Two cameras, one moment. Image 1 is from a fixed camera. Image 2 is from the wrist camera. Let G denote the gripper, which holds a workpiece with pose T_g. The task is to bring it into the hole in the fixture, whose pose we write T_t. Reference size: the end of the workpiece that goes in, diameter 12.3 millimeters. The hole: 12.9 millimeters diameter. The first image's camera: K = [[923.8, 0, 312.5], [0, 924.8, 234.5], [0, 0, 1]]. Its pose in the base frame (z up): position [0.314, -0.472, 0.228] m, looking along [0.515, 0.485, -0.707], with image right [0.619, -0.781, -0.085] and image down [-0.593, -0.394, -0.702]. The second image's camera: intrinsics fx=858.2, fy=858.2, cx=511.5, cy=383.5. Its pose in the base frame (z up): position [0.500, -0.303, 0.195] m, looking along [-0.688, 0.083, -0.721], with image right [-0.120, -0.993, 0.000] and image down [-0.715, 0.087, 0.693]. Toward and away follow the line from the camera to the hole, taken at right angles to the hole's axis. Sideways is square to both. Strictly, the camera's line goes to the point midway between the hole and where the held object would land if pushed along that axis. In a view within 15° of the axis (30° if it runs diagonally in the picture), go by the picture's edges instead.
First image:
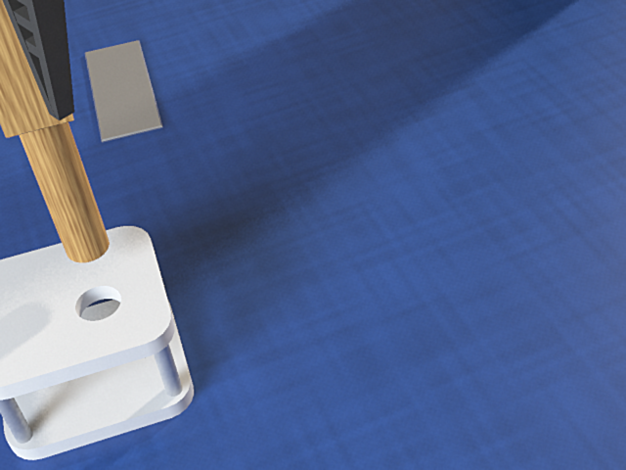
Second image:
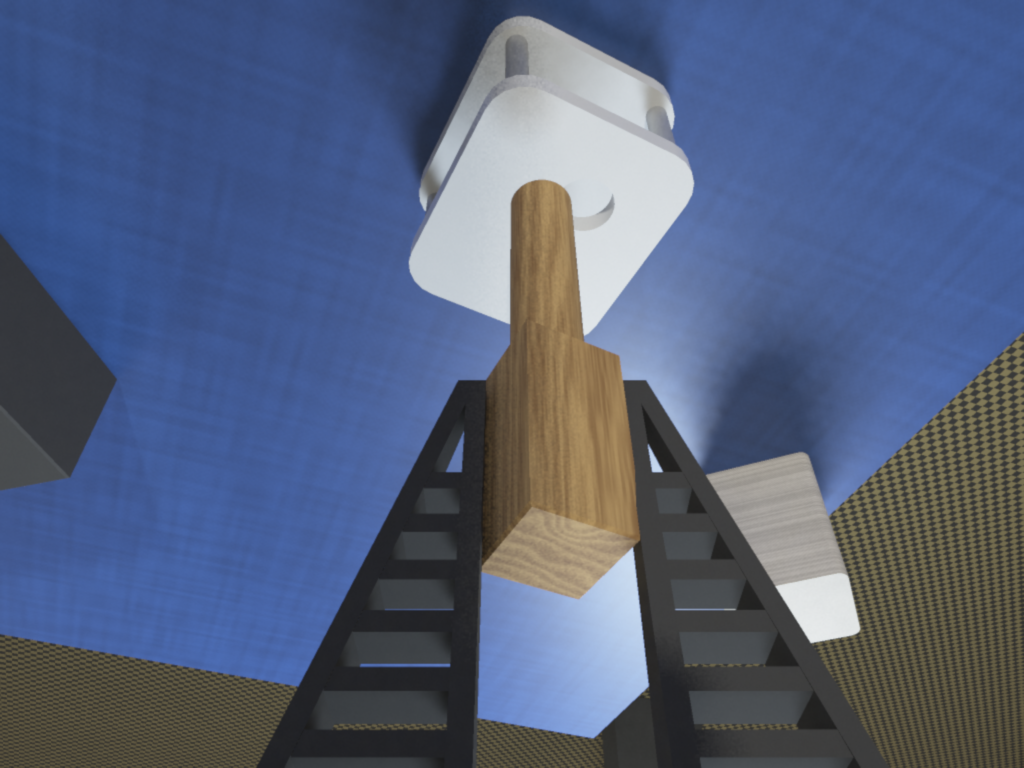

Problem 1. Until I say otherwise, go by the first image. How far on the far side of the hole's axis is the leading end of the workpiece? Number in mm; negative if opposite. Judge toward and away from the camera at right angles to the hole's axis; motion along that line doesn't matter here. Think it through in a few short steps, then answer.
The first image: leading end at (87, 246), hole at (98, 303)
The second image: leading end at (541, 206), hole at (584, 205)
Let g be the gap along the axis, d the offset away from the first image's camera, and s the offset to the right in the first image
s ≈ 2.8 mm
In the first image it looks 15.9 mm out along the axis: 0.7 g + 0.72 d - 0.01 s = 15.9
In the second image it looks -0.9 mm out along the axis: 0.54 g - 0.42 d - 0.73 s = -0.9
Solving: g = 11.0 mm, d = 11.4 mm
Answer: +11.4

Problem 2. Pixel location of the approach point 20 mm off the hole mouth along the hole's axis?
(79, 254)

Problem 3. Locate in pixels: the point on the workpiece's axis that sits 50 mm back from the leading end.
(34, 104)

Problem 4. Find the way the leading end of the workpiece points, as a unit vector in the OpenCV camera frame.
[0.09, 0.70, 0.71]

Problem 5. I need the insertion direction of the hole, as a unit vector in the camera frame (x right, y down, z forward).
[0.09, 0.70, 0.71]

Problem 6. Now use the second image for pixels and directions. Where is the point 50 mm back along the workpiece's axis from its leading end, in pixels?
(548, 378)

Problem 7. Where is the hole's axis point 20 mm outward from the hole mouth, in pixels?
(590, 260)

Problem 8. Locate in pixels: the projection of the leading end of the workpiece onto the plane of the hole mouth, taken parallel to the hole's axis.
(539, 178)

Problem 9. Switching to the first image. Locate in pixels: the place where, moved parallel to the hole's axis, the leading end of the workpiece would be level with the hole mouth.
(97, 273)
